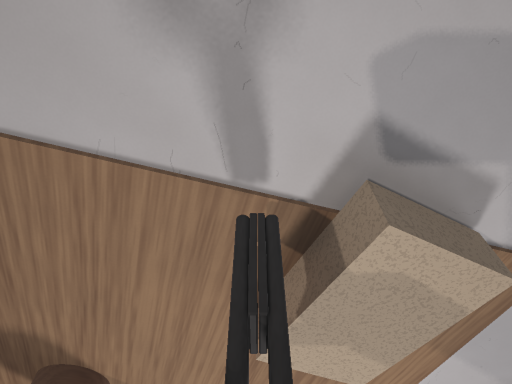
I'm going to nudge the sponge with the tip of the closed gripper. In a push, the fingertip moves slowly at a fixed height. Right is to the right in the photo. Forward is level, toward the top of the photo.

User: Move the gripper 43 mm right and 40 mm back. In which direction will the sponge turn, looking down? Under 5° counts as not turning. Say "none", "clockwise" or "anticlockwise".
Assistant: none
